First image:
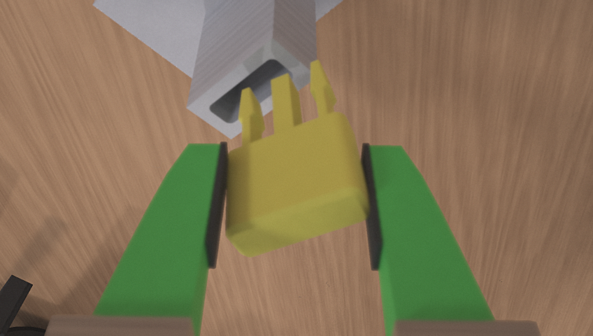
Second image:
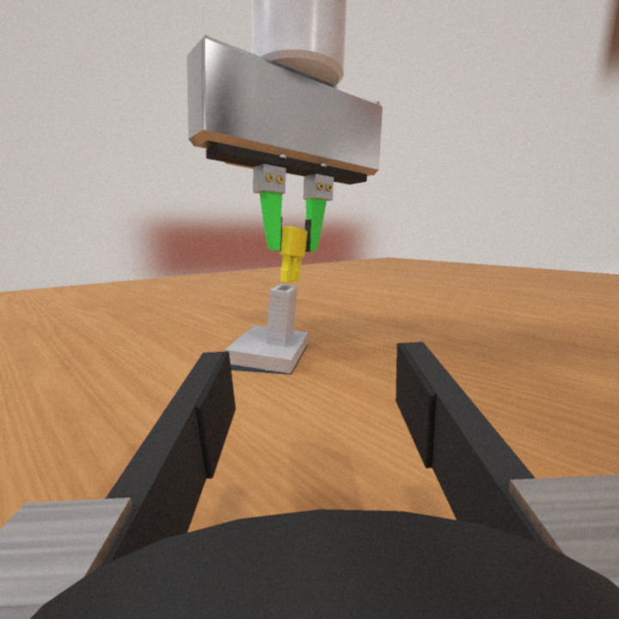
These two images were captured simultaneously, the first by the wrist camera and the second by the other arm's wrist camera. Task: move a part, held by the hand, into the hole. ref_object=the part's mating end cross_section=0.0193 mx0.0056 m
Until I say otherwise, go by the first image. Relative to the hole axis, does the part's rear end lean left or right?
right
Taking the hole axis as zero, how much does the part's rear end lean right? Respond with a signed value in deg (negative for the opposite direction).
4
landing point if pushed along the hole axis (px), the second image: (289, 286)
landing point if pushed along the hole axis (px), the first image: (285, 74)
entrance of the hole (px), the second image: (284, 288)
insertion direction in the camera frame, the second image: [-0.09, 0.97, 0.23]
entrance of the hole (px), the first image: (250, 92)
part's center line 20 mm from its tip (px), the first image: (290, 150)
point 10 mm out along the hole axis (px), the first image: (247, 124)
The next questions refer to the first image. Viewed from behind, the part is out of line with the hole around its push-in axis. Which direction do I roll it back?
Counterclockwise
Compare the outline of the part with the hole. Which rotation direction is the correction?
Counterclockwise
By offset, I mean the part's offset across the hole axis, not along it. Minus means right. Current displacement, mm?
-7.3 mm
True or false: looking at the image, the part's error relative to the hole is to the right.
True
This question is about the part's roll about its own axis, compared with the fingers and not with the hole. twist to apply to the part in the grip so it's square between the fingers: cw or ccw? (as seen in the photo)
cw
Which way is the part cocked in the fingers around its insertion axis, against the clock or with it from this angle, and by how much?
Against the clock, 24°
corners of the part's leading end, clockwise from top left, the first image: (241, 90), (318, 59), (328, 79), (253, 109)
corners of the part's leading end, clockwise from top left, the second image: (280, 281), (292, 281), (299, 282), (286, 282)
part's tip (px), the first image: (284, 85)
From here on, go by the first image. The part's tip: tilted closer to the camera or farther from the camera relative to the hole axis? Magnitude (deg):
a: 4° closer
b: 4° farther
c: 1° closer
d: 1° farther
b
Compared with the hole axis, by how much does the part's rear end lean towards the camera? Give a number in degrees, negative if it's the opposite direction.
4
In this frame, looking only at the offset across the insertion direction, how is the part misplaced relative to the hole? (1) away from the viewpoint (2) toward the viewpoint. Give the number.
2
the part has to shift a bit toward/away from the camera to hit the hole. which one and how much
away, 5.7 mm
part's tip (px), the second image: (289, 281)
